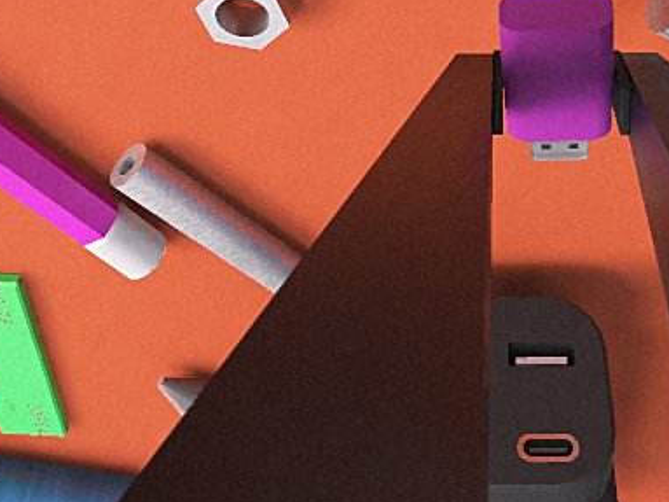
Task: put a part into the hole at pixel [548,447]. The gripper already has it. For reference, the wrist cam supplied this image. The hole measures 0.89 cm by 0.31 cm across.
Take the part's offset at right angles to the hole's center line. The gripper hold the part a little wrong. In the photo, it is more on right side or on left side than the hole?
Left side
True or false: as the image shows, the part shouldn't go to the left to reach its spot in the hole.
True
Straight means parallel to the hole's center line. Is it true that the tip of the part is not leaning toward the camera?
Yes
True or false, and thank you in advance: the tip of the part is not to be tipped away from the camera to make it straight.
True
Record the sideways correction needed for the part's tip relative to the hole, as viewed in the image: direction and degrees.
Left, 2.9°
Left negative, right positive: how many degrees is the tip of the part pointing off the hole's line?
2.9°
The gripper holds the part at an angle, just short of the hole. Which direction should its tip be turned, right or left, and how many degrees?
Left, 2.9 degrees
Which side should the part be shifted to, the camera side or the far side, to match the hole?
The camera side, 10 mm.
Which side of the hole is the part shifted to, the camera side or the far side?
The far side, 10 mm.
